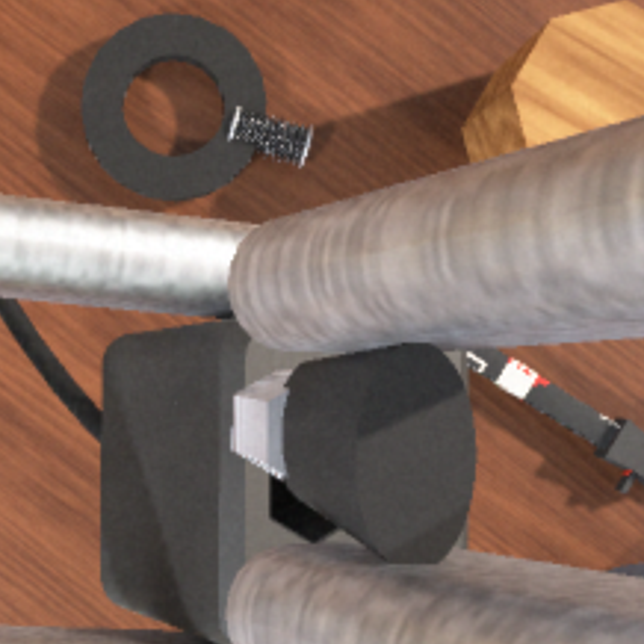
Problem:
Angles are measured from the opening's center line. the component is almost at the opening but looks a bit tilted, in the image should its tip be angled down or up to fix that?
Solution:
its tip should be angled down.

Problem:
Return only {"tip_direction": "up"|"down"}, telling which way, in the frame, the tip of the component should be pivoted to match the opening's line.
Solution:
{"tip_direction": "down"}

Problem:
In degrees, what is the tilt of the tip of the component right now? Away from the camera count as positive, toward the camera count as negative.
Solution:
+14°

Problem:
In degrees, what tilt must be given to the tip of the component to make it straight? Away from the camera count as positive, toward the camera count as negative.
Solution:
-14°

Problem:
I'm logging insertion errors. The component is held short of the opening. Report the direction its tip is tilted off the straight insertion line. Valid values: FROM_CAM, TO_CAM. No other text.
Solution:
FROM_CAM

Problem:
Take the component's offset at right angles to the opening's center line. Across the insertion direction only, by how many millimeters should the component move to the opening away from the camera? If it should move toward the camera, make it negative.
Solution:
+8 mm

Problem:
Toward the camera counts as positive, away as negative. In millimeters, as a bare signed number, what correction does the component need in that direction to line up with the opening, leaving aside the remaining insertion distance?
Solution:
-8

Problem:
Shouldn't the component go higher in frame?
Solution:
No

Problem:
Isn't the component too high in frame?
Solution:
Yes

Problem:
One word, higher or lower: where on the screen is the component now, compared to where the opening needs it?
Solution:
higher
